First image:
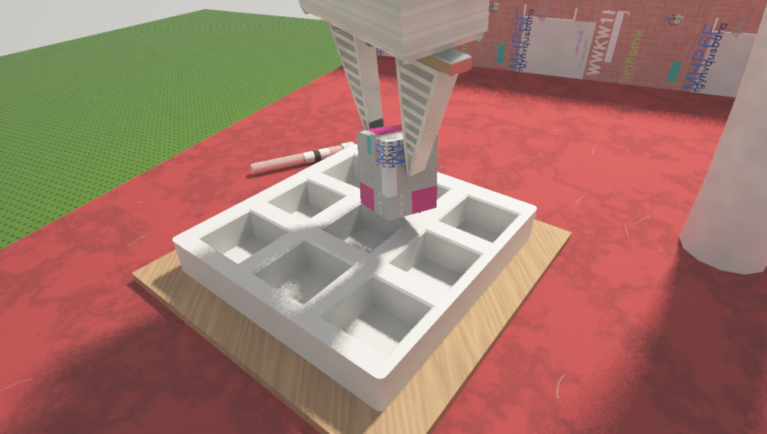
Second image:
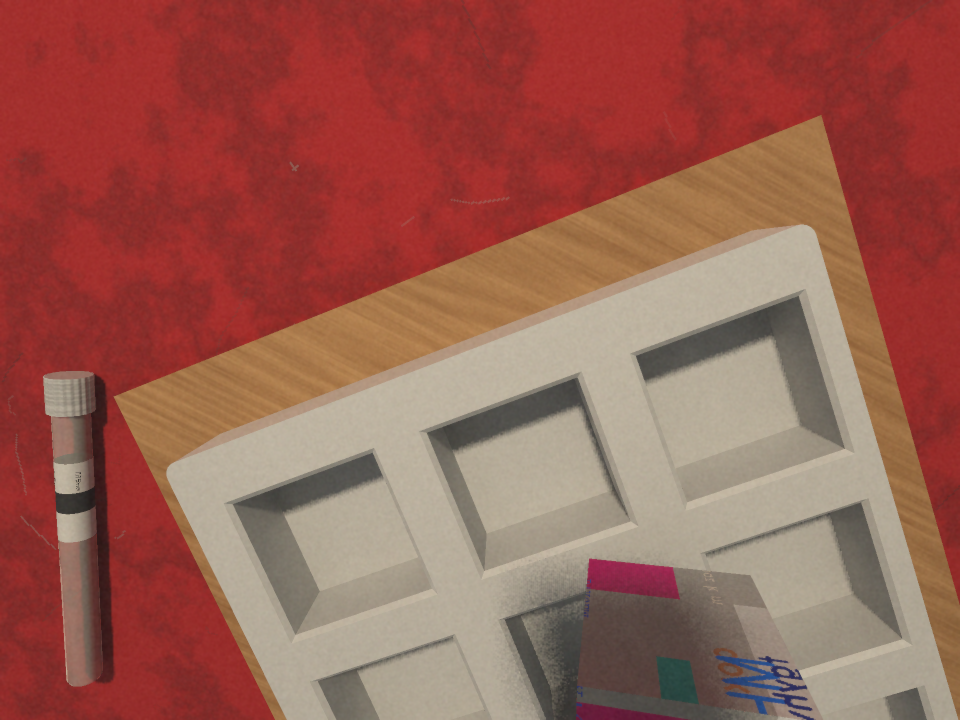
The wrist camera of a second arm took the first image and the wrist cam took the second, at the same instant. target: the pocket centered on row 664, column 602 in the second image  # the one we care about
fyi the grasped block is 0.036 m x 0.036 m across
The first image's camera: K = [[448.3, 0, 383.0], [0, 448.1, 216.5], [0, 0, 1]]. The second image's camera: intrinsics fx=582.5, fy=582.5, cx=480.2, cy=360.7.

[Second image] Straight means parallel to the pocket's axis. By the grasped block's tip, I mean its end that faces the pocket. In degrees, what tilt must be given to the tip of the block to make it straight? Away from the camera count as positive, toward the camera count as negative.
-7°
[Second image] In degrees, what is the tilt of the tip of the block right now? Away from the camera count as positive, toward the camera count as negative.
+7°
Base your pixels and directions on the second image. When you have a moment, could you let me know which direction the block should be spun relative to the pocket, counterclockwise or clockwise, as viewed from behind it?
Counterclockwise
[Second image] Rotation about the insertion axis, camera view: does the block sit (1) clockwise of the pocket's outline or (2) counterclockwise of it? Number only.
1
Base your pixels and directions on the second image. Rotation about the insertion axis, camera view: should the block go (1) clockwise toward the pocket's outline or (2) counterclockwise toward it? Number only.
2
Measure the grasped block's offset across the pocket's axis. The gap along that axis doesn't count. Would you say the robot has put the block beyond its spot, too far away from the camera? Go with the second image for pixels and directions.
No
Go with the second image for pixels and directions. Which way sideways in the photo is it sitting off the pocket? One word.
right
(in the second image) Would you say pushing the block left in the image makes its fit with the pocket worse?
No
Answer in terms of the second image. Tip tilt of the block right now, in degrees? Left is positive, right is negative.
-9°
